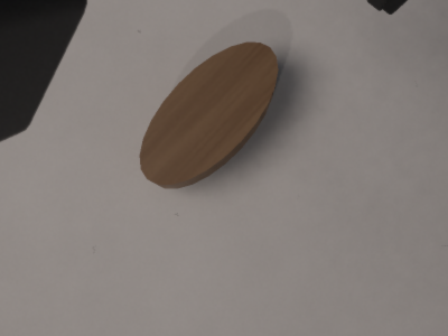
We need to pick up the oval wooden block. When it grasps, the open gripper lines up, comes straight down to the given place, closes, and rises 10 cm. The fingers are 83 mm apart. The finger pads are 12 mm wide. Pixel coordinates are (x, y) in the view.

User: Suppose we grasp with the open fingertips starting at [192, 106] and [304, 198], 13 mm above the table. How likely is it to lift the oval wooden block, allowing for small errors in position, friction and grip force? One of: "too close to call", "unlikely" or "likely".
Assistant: unlikely
